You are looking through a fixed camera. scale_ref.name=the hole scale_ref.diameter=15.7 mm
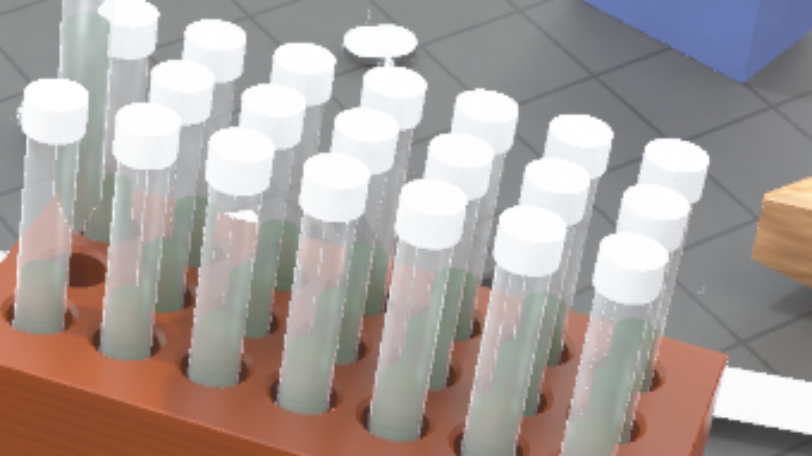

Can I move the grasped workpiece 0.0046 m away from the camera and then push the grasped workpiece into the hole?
No. That move goes the wrong way. Swing the grasped workpiece's back end 4° away from the camera, pivoting on its tip. Move the grasped workpiece 0.0046 m toward the camera. Then slide it straight in.

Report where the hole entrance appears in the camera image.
[75, 266]

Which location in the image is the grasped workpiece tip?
[75, 230]

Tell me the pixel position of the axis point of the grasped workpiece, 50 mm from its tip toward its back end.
[85, 55]

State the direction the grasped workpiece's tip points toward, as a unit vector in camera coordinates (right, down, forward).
[-0.06, 0.78, 0.62]

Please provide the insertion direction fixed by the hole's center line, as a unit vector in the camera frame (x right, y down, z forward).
[-0.08, 0.82, 0.56]

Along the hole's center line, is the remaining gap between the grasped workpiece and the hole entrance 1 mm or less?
No

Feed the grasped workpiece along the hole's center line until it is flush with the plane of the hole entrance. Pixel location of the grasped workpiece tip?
[73, 255]

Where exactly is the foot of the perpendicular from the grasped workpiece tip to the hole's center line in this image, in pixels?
[77, 240]
